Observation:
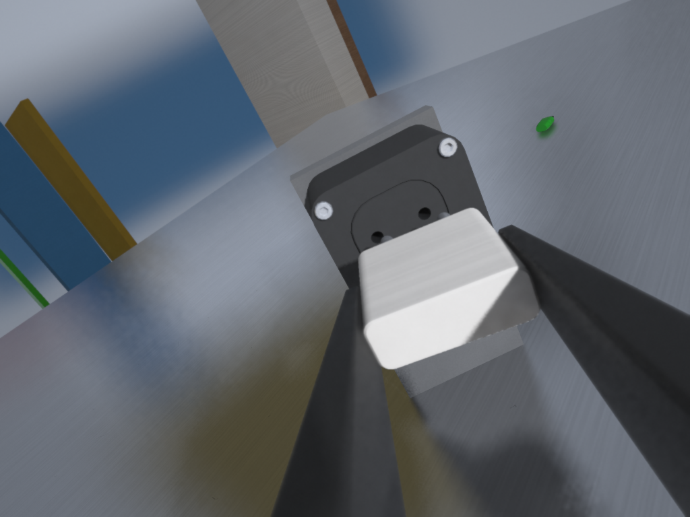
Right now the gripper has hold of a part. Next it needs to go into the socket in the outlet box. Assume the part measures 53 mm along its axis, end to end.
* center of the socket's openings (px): (400, 225)
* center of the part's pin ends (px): (415, 230)
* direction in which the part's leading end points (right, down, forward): [0.00, -0.42, 0.91]
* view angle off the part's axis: 23.3°
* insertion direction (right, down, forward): [-0.12, -0.38, 0.92]
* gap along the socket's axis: 21 mm
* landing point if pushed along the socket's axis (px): (399, 211)
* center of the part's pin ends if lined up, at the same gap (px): (416, 245)
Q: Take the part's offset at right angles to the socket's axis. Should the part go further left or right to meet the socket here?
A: right
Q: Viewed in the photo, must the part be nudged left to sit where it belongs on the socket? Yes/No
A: No
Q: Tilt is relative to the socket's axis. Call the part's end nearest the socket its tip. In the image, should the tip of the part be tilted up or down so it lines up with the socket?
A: down
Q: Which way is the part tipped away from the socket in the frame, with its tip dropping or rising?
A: rising
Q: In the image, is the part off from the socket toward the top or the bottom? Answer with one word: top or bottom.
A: top
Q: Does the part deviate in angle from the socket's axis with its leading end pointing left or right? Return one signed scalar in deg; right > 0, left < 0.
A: 7.0
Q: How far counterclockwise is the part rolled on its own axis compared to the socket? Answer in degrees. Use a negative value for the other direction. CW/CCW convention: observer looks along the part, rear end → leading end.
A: -1.5
